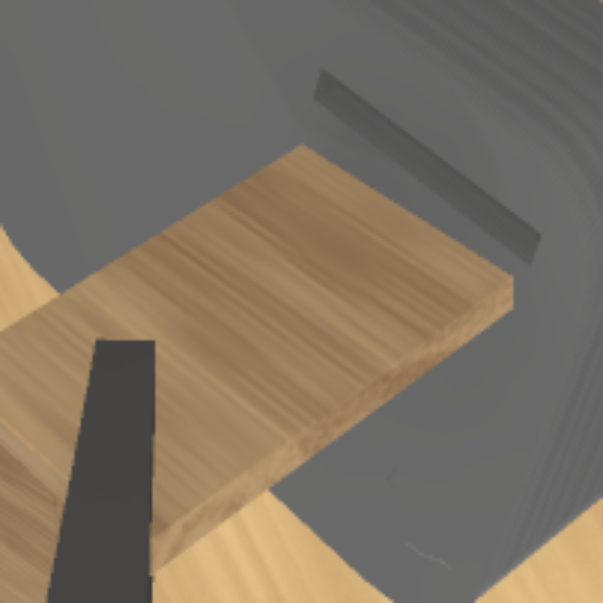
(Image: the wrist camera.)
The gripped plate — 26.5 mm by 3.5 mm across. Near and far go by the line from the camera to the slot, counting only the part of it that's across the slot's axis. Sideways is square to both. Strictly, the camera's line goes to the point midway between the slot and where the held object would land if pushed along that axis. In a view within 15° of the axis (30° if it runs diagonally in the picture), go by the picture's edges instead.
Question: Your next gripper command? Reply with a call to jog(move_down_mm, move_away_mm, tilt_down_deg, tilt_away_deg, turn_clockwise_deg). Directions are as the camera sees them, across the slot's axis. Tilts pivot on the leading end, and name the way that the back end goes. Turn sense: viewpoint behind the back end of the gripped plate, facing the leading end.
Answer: jog(-3.6, -2.6, -3, -9, 11)
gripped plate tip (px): [404, 221]
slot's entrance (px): [422, 163]
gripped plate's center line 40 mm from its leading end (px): [45, 463]
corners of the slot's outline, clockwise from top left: [321, 67], [541, 234], [530, 266], [313, 99]
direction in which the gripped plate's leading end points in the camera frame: [0.75, -0.40, 0.52]
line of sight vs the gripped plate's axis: 59°
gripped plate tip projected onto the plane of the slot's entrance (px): [426, 208]
